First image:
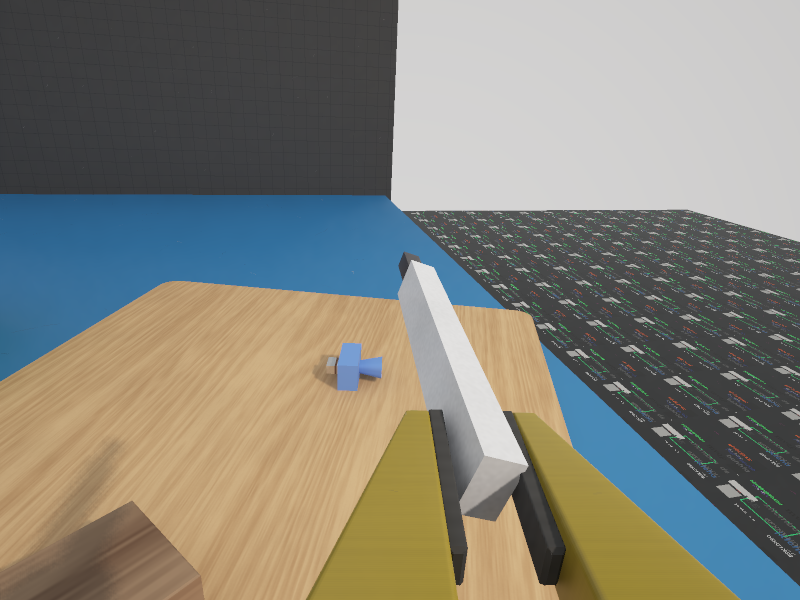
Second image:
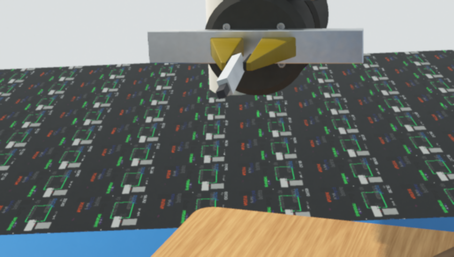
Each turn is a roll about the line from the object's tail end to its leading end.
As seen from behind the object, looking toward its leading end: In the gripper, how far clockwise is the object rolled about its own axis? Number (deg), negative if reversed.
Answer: 18
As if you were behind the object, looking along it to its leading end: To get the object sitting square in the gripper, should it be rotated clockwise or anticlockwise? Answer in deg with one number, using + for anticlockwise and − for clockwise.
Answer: 18
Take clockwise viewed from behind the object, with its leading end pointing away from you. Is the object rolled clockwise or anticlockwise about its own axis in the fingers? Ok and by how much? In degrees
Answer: Clockwise, 18 degrees
